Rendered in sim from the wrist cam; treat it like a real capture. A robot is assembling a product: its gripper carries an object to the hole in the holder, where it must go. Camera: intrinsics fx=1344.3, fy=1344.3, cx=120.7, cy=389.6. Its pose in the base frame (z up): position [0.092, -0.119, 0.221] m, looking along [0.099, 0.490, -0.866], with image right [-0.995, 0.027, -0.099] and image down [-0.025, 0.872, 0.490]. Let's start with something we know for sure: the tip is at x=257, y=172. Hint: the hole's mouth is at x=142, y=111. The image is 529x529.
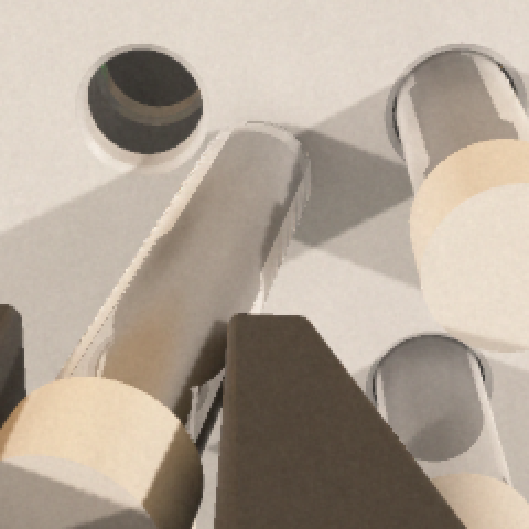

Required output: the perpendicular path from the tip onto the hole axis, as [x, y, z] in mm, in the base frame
[11.4, -5.8, 0.0]
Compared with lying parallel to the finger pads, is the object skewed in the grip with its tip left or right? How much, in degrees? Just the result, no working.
Right, 10°
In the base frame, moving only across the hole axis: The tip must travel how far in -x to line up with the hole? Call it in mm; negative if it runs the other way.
-11
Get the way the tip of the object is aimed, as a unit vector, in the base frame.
[-0.17, 0.01, -0.99]
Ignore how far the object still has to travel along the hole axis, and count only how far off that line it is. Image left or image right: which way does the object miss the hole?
Image right
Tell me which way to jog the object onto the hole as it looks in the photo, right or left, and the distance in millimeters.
Left, 12 millimeters
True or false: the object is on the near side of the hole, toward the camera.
False
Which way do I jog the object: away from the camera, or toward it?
toward
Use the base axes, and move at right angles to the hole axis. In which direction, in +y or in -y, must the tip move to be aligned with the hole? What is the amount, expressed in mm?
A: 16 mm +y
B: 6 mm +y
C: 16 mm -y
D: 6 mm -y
D
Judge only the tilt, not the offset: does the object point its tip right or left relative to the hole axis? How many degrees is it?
Right, 10°
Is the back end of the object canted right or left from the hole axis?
Left
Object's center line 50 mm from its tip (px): x=126, y=421
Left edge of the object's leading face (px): x=208, y=162
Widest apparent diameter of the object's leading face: 102 px
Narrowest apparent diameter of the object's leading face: 95 px
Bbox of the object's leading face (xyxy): [208, 123, 308, 220]
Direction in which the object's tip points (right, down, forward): [0.26, -0.47, 0.84]
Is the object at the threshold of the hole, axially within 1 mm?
Yes
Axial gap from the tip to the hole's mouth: 1 mm
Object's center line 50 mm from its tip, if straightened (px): x=249, y=435
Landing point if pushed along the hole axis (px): x=257, y=169
